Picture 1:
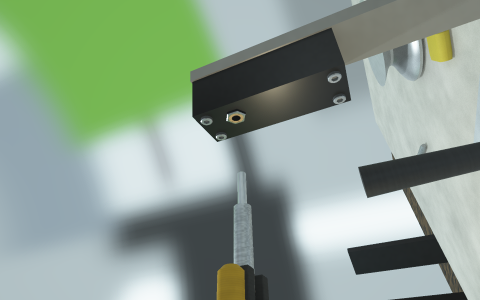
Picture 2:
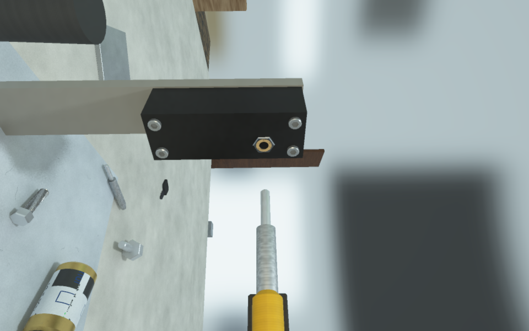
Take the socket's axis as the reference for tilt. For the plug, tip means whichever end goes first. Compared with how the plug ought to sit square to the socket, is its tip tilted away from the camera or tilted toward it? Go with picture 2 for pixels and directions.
Toward it
